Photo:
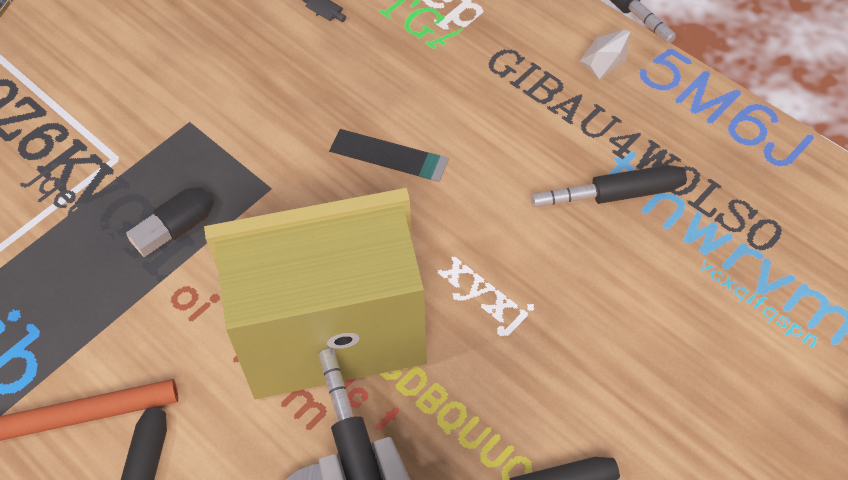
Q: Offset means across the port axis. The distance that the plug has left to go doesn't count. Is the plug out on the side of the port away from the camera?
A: Yes
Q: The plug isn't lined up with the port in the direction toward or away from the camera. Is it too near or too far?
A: Too far
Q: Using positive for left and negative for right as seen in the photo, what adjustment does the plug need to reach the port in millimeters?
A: -7.4 mm
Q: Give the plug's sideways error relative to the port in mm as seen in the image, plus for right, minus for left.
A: -7.4 mm
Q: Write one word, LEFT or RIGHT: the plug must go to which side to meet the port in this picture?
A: RIGHT
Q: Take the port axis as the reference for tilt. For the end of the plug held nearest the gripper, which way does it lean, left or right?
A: right
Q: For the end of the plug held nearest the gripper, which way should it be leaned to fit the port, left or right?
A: left
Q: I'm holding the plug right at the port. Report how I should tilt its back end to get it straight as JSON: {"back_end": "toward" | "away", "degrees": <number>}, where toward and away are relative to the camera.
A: {"back_end": "toward", "degrees": 6}
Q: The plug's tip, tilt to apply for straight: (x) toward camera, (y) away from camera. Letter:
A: y
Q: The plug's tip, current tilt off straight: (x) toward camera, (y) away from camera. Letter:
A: x
